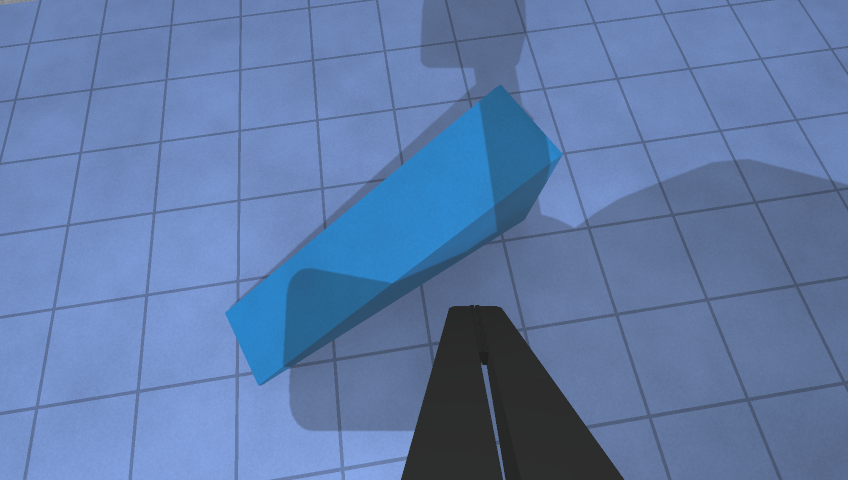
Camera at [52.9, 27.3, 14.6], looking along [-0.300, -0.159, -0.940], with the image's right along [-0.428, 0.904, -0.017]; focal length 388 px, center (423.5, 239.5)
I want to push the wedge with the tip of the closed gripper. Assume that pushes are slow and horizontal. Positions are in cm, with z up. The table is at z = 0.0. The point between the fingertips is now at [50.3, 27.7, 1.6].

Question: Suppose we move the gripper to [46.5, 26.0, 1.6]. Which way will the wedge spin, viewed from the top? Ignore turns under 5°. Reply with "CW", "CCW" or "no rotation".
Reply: CCW

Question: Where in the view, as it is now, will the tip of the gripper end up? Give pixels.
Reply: [471, 198]

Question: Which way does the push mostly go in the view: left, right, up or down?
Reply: up

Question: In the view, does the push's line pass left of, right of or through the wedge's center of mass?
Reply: Right of it

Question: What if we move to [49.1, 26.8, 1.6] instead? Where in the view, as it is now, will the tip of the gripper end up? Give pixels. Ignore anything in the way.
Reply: [462, 268]
